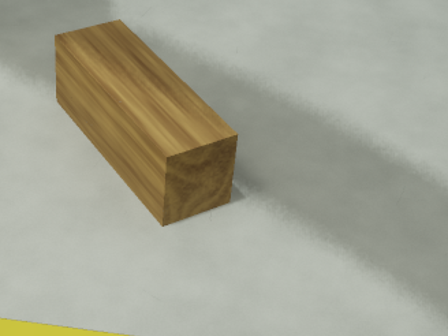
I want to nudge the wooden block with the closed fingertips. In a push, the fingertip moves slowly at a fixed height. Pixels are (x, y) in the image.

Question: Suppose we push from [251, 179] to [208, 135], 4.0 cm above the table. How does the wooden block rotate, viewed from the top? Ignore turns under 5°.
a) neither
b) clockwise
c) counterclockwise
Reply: a
